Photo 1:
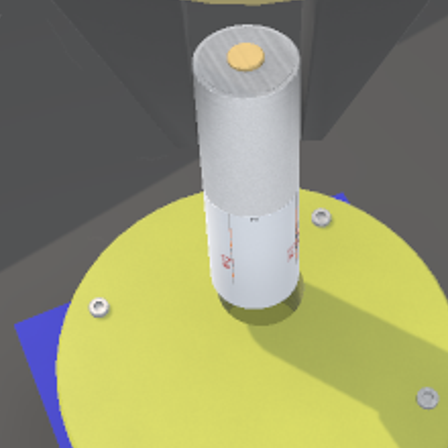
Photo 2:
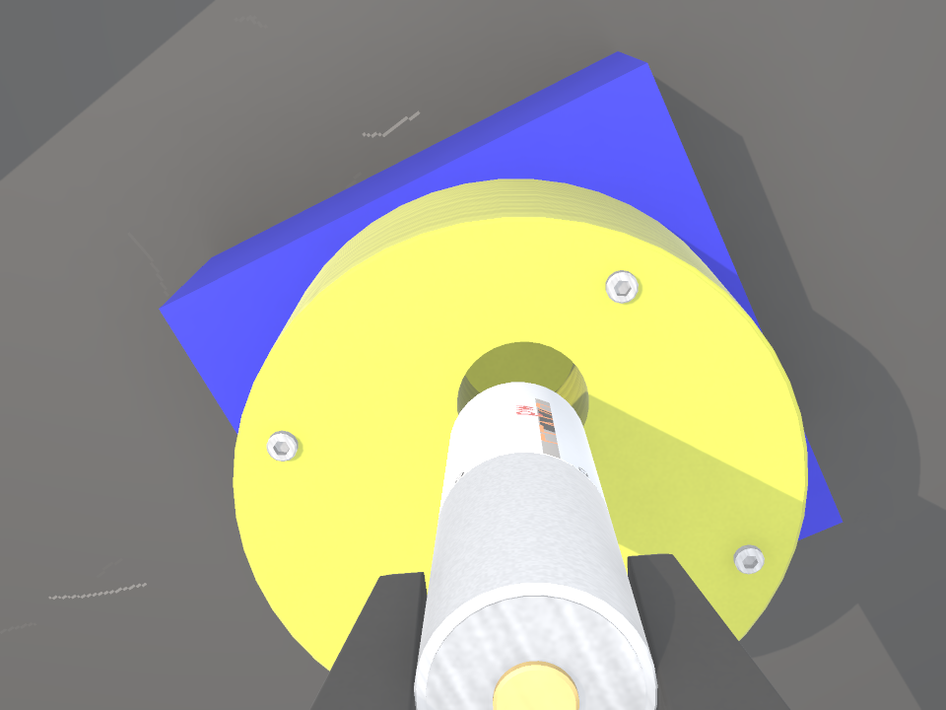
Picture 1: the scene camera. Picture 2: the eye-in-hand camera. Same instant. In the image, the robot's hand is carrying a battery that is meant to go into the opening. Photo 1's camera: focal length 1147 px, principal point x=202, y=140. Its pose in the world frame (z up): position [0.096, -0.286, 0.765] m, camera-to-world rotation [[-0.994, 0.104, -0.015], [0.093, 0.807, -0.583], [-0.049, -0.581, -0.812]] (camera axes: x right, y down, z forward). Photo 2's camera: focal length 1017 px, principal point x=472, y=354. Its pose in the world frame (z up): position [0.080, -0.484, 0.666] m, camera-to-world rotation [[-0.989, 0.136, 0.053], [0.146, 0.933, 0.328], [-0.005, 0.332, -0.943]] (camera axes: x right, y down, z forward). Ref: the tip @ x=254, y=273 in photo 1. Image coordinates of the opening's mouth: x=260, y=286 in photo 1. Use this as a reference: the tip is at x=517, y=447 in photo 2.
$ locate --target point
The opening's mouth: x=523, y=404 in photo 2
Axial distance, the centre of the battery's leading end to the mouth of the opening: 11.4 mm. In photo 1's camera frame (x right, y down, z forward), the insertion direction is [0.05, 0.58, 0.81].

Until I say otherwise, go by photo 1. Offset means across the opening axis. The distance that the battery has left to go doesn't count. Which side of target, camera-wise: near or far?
Near.
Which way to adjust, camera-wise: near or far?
Far.
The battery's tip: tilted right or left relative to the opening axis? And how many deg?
right, 0.7 degrees
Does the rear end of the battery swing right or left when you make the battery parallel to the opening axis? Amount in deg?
right, 0.7 degrees
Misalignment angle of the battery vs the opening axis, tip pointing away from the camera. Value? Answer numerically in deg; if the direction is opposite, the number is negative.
-6.9
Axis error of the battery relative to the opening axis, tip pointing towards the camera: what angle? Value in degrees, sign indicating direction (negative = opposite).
6.9
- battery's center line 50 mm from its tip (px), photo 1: x=248, y=130
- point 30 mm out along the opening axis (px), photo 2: x=532, y=488
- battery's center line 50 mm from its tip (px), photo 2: x=528, y=593
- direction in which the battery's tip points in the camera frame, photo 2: [0.02, -0.22, 0.98]
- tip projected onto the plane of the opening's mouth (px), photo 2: x=515, y=418
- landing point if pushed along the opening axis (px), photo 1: x=255, y=295
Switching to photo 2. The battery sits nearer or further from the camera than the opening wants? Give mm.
Further, 2 mm.
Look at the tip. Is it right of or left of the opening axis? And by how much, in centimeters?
left, 0.1 cm
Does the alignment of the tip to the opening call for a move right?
yes
